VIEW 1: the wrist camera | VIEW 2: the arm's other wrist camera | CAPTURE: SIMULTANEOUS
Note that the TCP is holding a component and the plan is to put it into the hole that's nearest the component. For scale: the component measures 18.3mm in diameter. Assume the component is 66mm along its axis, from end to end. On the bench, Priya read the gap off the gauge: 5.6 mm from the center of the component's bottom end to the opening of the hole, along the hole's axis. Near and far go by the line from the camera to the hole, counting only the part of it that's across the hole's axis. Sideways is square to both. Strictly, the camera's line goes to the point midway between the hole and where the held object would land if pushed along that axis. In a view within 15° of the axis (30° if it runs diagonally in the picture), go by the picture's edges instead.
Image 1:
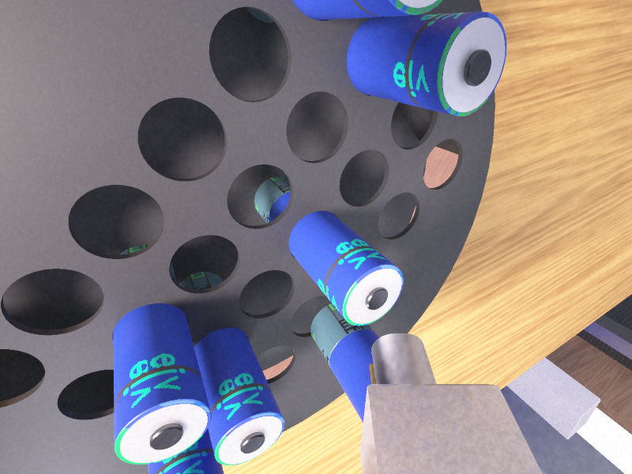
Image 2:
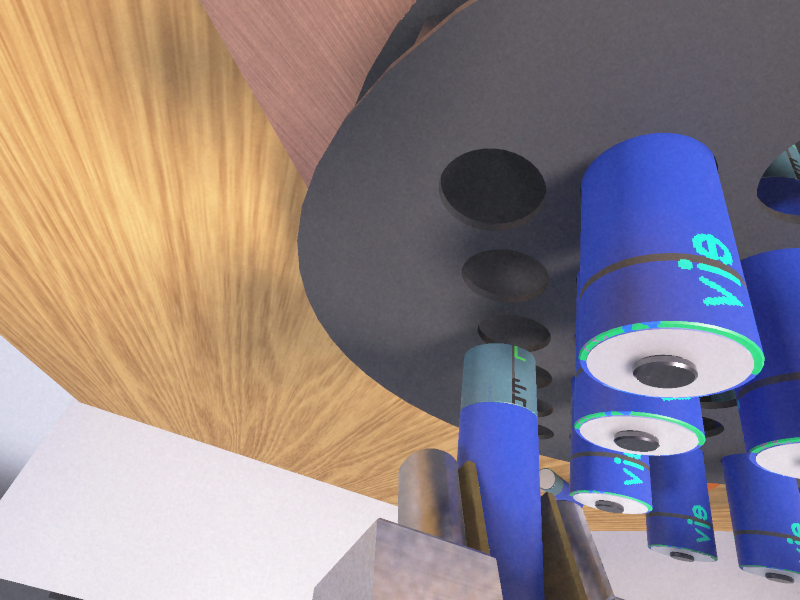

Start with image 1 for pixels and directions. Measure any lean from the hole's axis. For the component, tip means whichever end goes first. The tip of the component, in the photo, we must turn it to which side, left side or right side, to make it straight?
left
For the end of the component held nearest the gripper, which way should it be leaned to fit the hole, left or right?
right
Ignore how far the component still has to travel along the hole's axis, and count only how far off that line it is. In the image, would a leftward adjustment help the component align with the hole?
Yes
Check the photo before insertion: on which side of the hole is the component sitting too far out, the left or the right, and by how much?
The right, 4.6 mm
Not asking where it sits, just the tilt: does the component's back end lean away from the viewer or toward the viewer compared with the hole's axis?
toward
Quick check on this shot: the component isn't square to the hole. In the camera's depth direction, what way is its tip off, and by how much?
Away from the camera, 6°
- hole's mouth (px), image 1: (314, 316)
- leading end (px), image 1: (333, 322)
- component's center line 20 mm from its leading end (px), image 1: (361, 362)
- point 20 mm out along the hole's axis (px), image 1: (342, 356)
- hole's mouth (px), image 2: (513, 334)
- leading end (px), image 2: (499, 359)
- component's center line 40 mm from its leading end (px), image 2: (496, 530)
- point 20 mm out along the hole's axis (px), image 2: (504, 407)
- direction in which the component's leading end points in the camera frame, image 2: [0.14, -0.80, 0.59]
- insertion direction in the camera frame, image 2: [0.24, -0.80, 0.55]
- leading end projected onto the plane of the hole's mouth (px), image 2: (501, 341)
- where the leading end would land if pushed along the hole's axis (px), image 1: (326, 312)
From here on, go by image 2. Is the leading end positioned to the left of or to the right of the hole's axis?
left
